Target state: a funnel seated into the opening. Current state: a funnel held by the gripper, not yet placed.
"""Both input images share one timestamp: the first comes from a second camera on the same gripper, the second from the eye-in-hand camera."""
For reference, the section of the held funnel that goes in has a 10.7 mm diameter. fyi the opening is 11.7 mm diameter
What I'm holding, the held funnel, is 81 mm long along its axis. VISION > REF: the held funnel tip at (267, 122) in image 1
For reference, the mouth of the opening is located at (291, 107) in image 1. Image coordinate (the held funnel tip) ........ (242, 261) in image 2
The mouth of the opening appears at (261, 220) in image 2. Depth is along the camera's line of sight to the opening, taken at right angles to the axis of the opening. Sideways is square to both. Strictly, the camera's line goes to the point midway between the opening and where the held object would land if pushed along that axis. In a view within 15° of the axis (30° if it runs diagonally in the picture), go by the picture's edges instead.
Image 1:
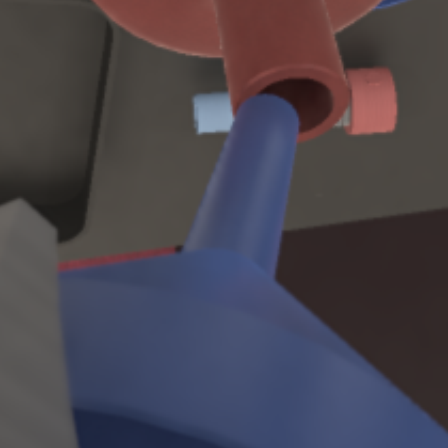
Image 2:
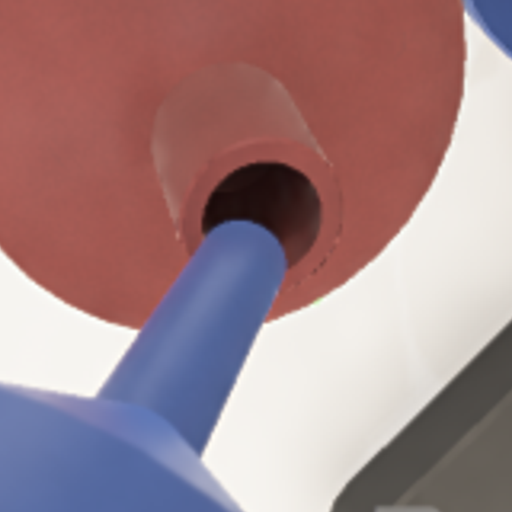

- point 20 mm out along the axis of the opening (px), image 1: (318, 227)
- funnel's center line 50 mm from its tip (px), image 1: (191, 393)
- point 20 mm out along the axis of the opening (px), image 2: (298, 304)
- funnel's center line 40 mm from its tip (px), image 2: (107, 496)
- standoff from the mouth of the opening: 3 mm
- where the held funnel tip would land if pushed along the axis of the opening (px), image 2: (238, 252)
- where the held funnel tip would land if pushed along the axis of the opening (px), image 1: (264, 108)
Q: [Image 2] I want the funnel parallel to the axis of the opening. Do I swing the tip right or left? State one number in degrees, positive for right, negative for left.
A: -24.1
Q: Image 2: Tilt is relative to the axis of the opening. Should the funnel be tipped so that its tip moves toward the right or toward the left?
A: Its tip should move toward the left.
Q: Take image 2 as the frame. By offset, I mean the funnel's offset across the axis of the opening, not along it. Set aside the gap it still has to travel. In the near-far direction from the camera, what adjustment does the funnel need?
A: Move it nearer the camera.
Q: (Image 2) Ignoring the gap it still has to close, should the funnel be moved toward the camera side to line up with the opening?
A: Yes
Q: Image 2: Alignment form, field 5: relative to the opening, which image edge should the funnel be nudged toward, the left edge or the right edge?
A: Right edge
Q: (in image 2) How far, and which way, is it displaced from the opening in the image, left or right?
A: 3 mm left
